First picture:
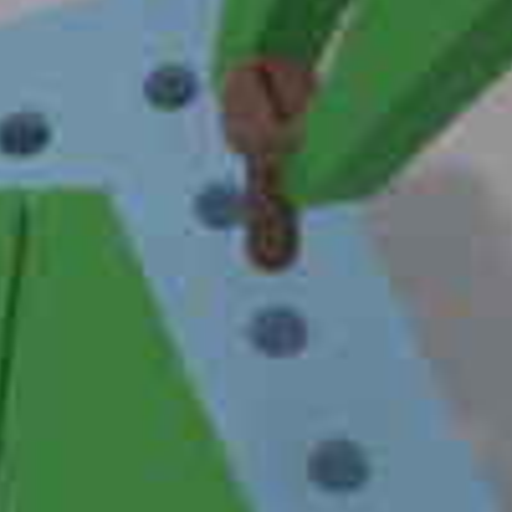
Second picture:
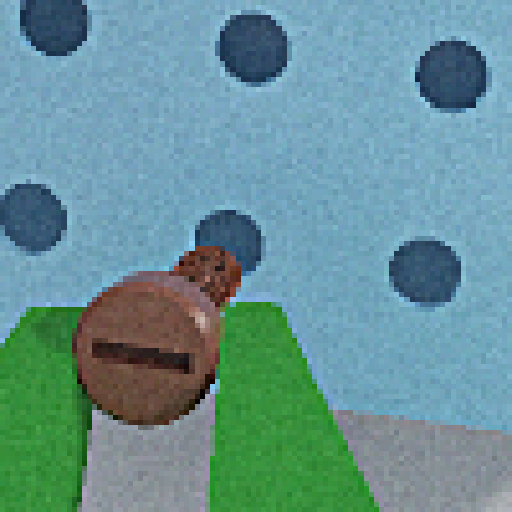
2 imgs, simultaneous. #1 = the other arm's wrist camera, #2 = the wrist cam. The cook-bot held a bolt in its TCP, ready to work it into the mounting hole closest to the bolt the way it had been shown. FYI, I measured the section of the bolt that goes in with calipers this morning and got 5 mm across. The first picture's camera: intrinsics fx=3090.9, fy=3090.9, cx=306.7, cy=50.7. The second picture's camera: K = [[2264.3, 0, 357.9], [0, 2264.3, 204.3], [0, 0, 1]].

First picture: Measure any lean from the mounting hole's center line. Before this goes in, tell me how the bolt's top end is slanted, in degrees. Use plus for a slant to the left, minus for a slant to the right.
-2.4°
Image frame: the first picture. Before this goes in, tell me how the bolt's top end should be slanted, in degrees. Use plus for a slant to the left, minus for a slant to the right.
+2.4°
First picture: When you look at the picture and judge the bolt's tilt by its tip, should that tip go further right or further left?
The tip should go further right.
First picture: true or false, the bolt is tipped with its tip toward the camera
false
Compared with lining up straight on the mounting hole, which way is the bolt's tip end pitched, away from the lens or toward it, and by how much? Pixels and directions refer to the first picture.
Away from the lens, 3.2°
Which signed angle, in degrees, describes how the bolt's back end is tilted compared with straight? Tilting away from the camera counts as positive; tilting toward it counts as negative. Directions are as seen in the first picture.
-3.2°
